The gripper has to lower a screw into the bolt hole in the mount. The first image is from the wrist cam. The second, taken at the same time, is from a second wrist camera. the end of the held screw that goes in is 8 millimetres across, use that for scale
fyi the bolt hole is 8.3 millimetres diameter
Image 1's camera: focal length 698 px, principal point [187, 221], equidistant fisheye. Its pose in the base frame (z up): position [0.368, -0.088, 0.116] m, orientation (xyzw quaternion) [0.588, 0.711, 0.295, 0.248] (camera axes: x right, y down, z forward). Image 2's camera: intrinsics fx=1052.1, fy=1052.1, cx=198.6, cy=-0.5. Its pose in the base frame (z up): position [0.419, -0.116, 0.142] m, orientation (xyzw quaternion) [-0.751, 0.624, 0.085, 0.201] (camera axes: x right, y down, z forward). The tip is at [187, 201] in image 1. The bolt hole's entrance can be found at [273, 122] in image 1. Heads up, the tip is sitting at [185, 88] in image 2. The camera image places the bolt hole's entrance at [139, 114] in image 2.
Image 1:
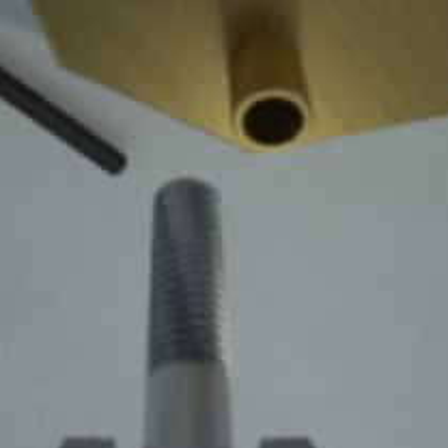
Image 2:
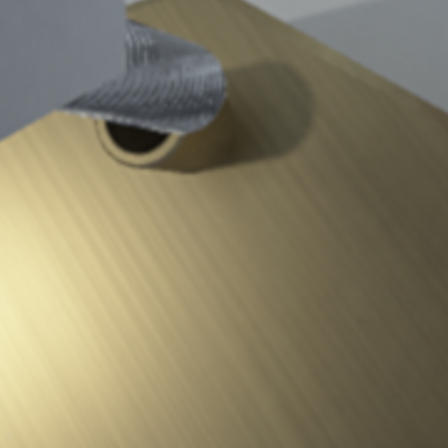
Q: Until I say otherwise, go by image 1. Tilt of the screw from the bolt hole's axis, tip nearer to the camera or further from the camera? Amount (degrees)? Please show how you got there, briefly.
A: Tip at [187, 201]
30 mm back along its center line: [187, 437]
If it were straight, that would be at [185, 438]
The difference has a component of 1.1 px nearer to the camera
At about 5.21 px/mm, that's 1.1 / 5.21 = 0.2 mm
Its tail end leans asin(0.2 / 30) = 0° that way
So: 0 degrees

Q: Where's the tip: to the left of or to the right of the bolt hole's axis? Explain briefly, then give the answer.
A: Tip at [187, 201], bolt hole at [273, 122]
Gap along the axis ≈ 13.9 mm
Pushed straight in, it lands at [188, 127]
Its miss has a component of 85.3 px to the left
Scale that way ≈ 7.73 px/mm
Offset = 85.3 / 7.73 = 11.0 mm
So: left

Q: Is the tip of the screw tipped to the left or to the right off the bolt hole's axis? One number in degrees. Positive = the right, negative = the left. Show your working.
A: Tip at [187, 201]
30 mm back along its center line: [187, 437]
If it were straight, that would be at [185, 438]
The difference has a component of 2.1 px to the right
At about 11.42 px/mm, that's 2.1 / 11.42 = 0.2 mm
Its tail end leans asin(0.2 / 30) = 0° that way
So: 0
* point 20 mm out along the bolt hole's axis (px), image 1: [288, 234]
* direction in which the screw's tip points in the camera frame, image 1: [0.00, -0.71, 0.71]
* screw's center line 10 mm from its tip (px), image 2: [135, 74]
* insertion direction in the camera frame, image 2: [0.38, 0.20, 0.90]
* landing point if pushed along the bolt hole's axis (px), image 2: [240, 105]
